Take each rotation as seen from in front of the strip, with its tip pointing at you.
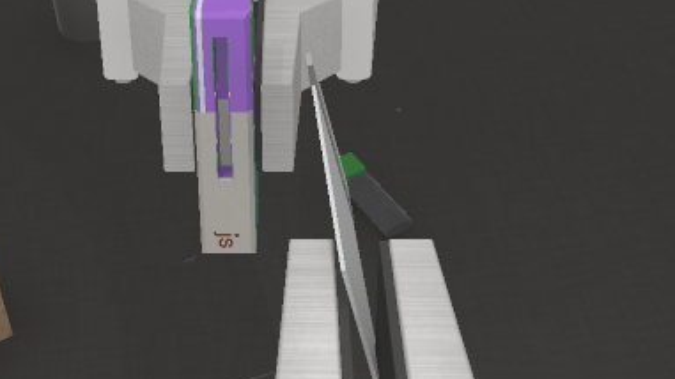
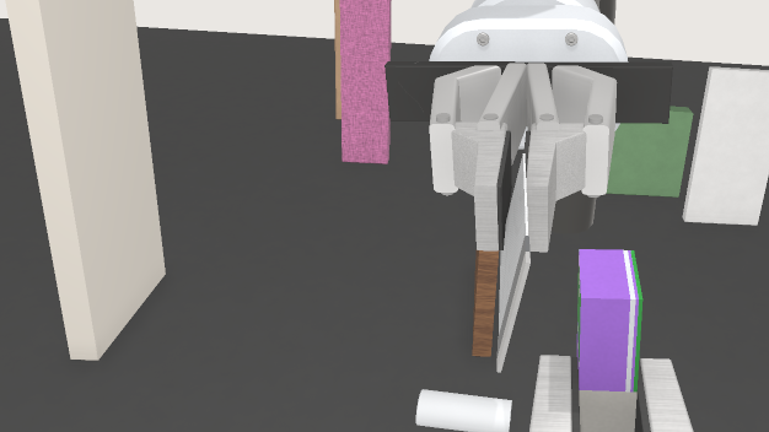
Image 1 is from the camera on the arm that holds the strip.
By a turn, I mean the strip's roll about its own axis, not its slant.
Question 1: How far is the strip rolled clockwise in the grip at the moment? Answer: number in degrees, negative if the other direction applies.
13
